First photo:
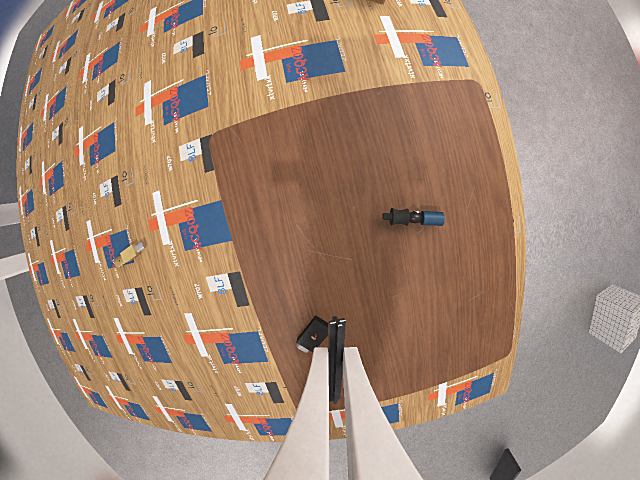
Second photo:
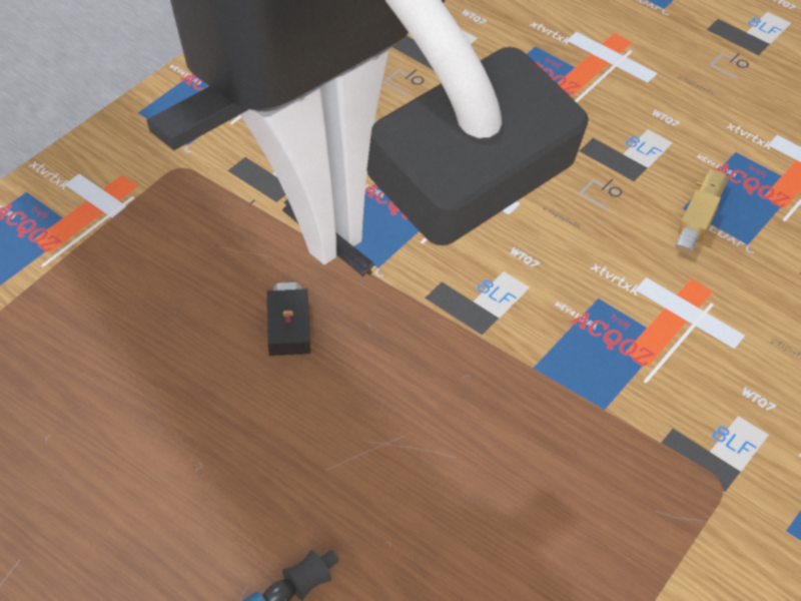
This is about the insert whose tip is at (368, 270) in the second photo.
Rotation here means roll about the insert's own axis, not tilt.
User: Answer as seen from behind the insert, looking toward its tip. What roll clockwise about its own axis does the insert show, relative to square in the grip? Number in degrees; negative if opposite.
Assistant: 19
